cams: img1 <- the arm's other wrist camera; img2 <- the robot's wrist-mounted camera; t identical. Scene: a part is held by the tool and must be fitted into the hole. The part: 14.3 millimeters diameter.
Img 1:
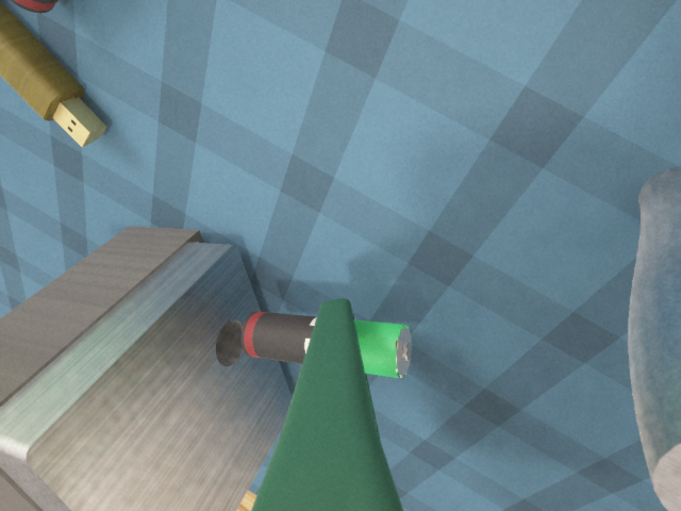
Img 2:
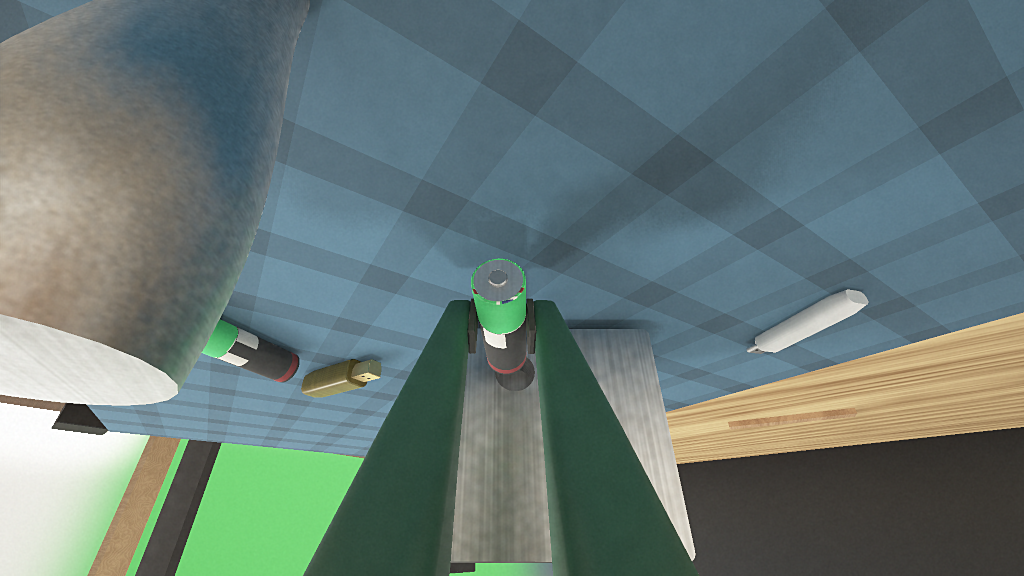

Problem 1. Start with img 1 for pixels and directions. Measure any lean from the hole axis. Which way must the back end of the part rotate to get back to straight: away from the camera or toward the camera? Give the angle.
Away from the camera, 2°
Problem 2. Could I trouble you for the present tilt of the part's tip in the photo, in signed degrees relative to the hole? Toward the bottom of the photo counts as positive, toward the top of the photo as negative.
+2°
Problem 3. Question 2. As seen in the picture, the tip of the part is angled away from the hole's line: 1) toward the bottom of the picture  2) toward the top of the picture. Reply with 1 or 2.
1
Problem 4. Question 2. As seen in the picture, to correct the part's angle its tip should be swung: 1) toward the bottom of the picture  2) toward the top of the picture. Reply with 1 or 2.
2
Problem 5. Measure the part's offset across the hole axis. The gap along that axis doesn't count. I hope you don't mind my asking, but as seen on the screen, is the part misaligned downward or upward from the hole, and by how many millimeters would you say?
Upward, 4.1 mm
